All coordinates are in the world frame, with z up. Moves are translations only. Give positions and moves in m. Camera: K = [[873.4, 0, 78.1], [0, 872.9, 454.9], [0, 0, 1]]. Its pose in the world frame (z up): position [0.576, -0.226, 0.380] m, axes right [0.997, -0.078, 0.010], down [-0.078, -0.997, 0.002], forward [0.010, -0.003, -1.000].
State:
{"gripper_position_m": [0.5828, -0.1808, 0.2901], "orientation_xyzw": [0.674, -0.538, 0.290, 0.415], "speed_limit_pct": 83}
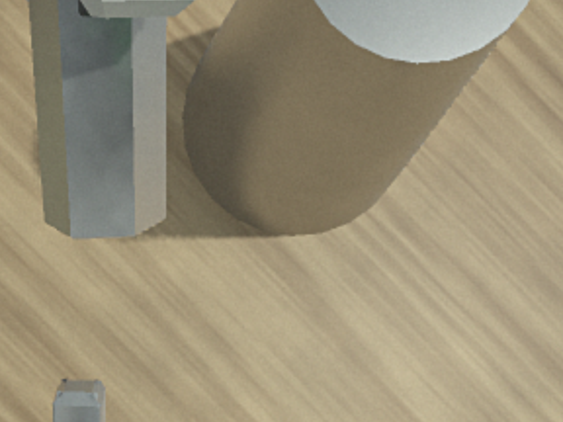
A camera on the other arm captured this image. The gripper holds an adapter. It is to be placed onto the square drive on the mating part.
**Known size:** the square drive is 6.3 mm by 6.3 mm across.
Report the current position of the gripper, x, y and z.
[0.5828, -0.1808, 0.2901]
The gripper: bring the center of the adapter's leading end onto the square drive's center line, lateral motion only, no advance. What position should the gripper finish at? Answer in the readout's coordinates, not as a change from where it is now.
[0.5797, -0.1805, 0.2898]
